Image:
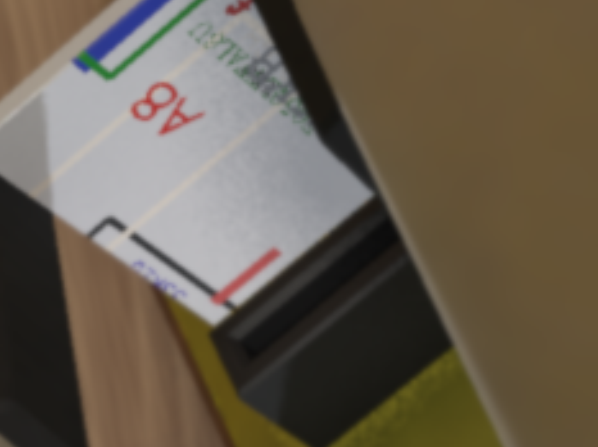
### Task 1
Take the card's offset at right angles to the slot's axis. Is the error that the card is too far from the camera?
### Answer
No

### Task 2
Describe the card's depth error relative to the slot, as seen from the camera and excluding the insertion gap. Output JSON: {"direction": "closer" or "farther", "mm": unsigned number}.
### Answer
{"direction": "closer", "mm": 4.7}

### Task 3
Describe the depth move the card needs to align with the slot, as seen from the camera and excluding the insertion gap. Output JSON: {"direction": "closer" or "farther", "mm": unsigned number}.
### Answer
{"direction": "farther", "mm": 4.7}
